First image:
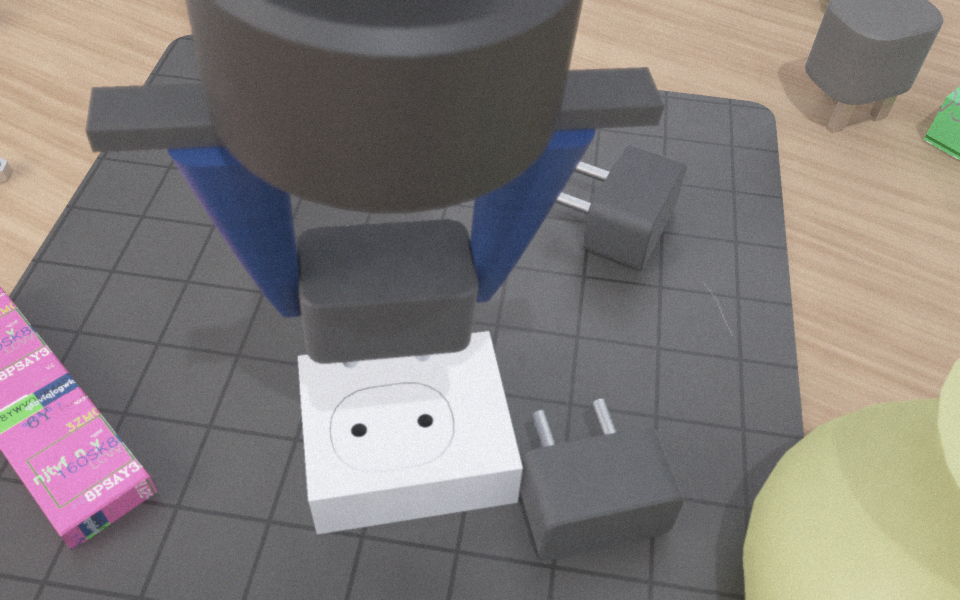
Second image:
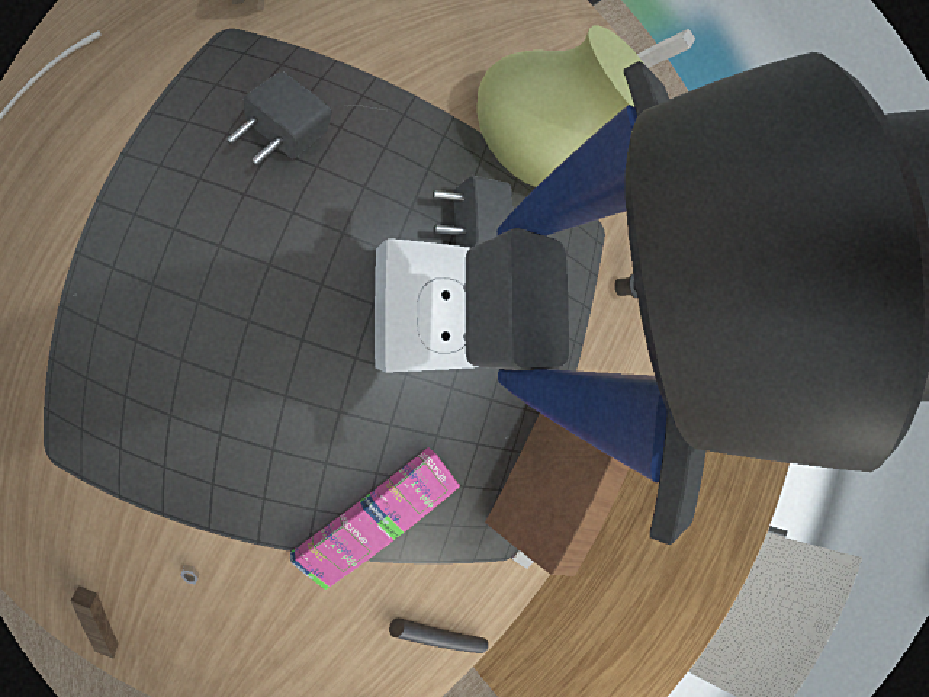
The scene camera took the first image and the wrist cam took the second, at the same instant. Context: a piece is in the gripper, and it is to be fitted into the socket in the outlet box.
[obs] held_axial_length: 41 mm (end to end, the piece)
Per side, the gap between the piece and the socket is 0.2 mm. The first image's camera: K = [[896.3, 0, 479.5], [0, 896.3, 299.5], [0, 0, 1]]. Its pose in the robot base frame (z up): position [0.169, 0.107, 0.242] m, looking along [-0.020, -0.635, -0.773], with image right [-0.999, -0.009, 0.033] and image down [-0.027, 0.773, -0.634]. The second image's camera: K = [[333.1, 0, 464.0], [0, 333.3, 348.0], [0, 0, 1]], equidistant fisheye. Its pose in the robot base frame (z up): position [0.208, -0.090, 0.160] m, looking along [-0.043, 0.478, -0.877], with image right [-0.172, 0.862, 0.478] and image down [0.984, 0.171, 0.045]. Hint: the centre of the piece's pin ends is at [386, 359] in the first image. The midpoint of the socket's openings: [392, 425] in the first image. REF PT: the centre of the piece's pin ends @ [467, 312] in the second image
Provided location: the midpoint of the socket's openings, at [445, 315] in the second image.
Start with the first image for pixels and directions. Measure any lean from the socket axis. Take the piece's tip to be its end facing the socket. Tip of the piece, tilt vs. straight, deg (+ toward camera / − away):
-2°

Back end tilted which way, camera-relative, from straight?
Toward the camera.

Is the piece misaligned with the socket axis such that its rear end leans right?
yes

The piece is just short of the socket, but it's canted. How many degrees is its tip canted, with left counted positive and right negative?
+3°

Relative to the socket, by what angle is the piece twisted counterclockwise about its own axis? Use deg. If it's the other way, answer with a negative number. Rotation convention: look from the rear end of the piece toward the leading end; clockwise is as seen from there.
-1

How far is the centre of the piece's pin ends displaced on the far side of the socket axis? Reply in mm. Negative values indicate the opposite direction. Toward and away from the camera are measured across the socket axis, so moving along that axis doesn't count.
+3.8

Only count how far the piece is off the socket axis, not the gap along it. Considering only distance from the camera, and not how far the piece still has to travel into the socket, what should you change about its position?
Move it closer to the camera
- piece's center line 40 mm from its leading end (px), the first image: [386, 262]
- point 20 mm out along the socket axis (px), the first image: [389, 386]
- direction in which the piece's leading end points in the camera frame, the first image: [-0.08, 0.60, 0.79]
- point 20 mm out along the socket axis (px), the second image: [466, 313]
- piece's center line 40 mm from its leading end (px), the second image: [540, 299]
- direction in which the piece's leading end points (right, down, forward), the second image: [-0.52, 0.00, 0.86]
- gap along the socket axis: 27.3 mm
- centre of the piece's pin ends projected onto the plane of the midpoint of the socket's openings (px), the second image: [438, 315]
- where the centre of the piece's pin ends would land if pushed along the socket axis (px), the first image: [391, 414]
